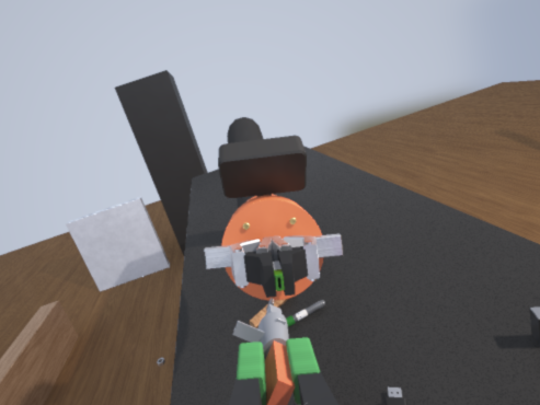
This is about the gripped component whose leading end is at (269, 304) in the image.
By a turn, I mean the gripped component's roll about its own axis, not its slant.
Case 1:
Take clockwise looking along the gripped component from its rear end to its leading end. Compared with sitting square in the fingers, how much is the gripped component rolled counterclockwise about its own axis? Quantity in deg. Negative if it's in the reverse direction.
-29
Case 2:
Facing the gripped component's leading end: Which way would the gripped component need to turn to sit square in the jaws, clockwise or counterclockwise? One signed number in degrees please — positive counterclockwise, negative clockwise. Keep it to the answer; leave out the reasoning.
-29
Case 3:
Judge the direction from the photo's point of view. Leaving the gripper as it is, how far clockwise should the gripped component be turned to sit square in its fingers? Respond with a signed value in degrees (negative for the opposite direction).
-29
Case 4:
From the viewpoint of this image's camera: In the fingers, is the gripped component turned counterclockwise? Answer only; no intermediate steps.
No
